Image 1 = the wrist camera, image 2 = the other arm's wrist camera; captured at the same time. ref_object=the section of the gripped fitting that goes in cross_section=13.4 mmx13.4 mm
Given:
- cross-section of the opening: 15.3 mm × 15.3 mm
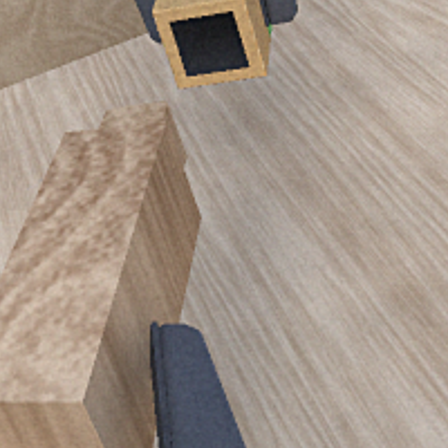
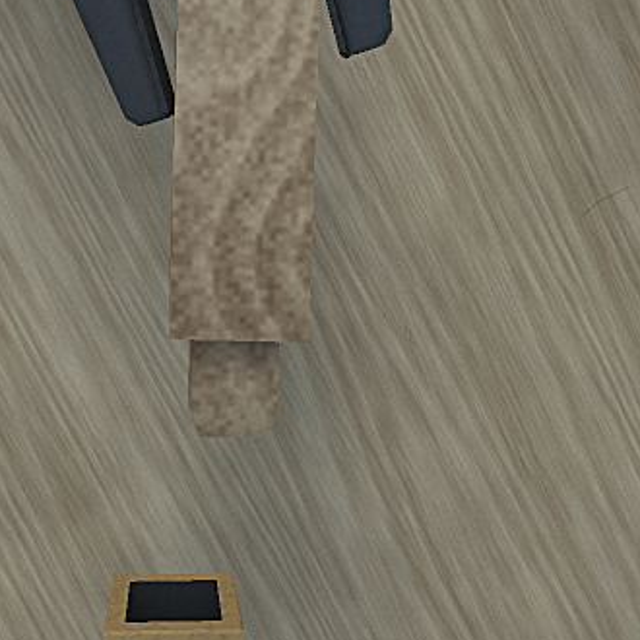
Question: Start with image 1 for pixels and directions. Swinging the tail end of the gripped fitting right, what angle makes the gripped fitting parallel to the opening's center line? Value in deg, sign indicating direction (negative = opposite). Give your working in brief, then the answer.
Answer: Tip at (149, 123)
50 mm back along its center line: (87, 317)
If it were straight, that would be at (96, 312)
The difference has a component of 7.4 px left
At about 6.32 px/mm, that's 7.4 / 6.32 = 1.2 mm
Its tail end leans asin(1.2 / 50) = 1° that way, so its tip points right
=> 1

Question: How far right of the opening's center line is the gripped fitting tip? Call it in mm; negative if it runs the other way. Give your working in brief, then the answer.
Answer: Tip at (149, 123), opening at (209, 44)
Gap along the axis ≈ 28.4 mm
Pushed straight in, it lands at (170, 50)
Its miss has a component of 36.4 px left
Scale that way ≈ 4.32 px/mm
Offset = 36.4 / 4.32 = 8.4 mm
=> -8.4

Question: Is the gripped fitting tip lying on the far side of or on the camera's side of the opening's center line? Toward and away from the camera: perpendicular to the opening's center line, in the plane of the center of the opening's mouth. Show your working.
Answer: Image 1: tip at (149, 123), opening at (209, 44)
Image 2: tip at (229, 431), opening at (173, 599)
Let g be the gap along the axis, d the offset away from image 1's camera, and s the offset to the right in image 1
s ≈ -8.4 mm
In image 1 it looks 18.6 mm out along the axis: 0.53 g + 0.84 d + 0.03 s = 18.6
In image 2 it looks 25.8 mm out along the axis: 0.91 g + 0.37 d + 0.19 s = 25.8
Solving: g = 28.2 mm, d = 4.6 mm
=> far side

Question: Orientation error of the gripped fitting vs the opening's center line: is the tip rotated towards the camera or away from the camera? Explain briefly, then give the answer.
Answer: If it were straight, the gripped fitting would be seen about 38° from end-on
It's seen about 40° from end-on
Its tail end leans 40 - 38 = 2° away from the camera, so its tip points towards the camera
=> towards

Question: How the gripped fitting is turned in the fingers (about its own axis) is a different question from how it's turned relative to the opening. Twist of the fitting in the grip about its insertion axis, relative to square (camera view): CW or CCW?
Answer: CCW

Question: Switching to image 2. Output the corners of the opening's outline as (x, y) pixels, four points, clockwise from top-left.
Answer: (129, 581), (216, 579), (222, 620), (124, 622)

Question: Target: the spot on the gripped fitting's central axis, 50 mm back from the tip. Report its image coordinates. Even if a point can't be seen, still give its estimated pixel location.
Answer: (238, 123)

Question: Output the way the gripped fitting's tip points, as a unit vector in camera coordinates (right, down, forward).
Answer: [-0.03, 1.00, 0.05]

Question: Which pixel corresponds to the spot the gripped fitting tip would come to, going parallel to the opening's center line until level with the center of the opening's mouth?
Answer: (230, 599)

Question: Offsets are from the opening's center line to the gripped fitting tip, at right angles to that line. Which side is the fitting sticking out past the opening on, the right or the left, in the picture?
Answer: right
